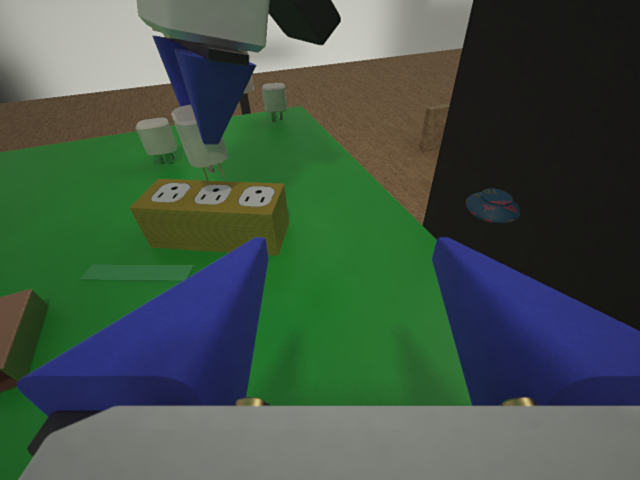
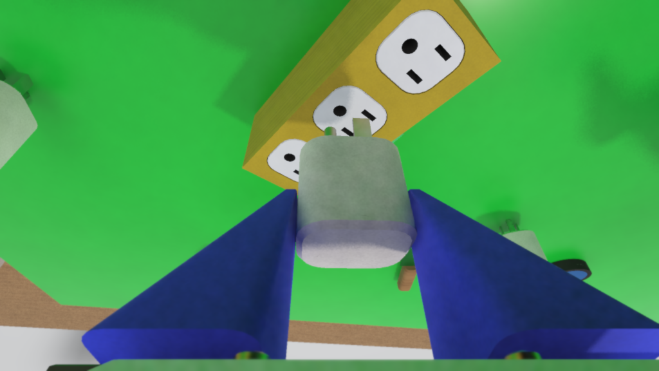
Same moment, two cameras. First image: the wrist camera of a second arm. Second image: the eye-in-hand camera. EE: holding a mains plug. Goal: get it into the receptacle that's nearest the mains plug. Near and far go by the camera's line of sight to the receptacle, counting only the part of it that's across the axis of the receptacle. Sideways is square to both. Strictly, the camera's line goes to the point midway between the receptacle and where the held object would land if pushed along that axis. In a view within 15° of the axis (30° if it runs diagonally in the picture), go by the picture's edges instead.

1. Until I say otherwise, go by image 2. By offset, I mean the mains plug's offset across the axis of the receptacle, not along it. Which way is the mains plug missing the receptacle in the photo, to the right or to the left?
It's missing it to the left.

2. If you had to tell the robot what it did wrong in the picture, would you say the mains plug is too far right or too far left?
I'd say it's too far left.

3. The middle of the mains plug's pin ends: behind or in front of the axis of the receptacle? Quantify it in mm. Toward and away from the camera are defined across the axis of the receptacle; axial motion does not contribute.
in front, 5 mm

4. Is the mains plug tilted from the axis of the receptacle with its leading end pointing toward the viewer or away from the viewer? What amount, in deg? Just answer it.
toward, 1°

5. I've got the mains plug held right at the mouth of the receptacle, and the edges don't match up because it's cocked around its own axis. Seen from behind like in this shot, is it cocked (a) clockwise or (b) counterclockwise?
b

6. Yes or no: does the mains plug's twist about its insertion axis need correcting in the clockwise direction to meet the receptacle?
Yes
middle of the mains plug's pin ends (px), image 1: [213, 175]
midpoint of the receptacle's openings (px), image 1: [213, 193]
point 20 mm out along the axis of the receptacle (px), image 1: [206, 172]
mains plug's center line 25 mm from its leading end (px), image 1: [204, 146]
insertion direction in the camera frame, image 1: [0.02, 0.76, 0.65]
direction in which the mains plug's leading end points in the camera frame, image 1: [0.03, 0.73, 0.68]
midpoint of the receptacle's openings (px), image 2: [349, 118]
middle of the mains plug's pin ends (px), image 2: [345, 130]
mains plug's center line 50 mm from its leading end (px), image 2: [354, 246]
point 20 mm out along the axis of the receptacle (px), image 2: [352, 150]
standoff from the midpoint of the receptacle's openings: 14 mm
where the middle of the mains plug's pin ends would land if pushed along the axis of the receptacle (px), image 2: [343, 108]
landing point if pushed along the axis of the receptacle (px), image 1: [218, 190]
